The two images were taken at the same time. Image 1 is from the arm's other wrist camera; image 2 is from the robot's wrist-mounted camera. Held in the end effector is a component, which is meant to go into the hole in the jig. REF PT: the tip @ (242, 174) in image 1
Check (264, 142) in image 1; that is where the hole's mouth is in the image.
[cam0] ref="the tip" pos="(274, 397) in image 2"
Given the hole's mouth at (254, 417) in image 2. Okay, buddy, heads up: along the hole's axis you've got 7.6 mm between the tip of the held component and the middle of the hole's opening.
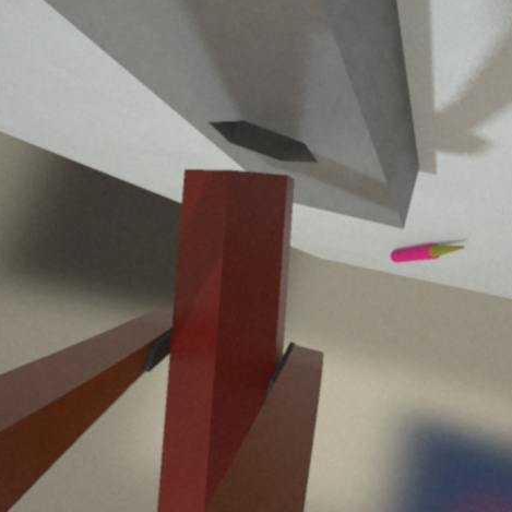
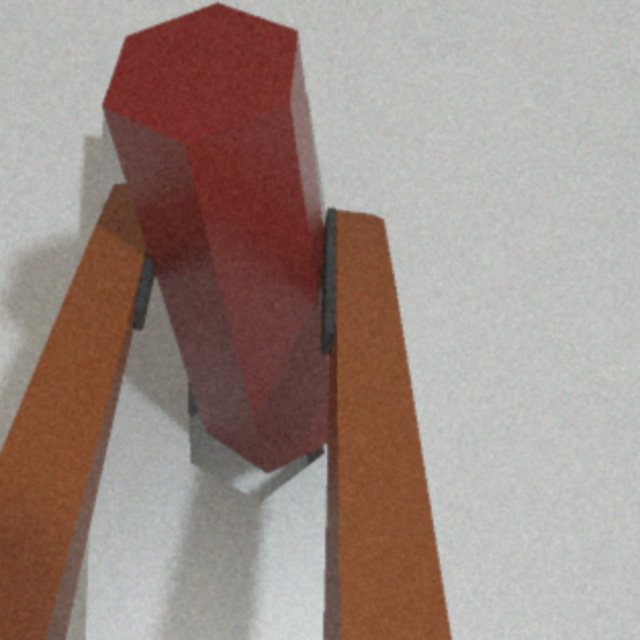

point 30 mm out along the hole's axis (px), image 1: (217, 282)
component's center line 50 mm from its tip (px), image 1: (224, 419)
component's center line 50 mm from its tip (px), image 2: (227, 180)
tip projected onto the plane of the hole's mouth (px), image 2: (270, 413)
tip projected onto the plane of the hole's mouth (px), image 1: (254, 141)
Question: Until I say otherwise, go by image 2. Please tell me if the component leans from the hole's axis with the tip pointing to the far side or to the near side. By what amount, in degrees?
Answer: near side, 8.5°
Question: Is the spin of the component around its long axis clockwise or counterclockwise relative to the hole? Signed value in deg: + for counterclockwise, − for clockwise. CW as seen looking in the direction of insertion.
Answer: -10.7
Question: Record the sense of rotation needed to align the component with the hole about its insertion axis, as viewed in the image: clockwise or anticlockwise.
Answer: anticlockwise
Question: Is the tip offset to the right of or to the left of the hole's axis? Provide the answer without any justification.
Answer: right
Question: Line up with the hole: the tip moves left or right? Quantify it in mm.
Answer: left, 2 mm
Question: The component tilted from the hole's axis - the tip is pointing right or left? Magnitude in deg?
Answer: right, 13.5°
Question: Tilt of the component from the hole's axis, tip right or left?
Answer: right
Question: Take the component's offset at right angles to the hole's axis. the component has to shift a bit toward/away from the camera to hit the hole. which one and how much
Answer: toward, 1 mm
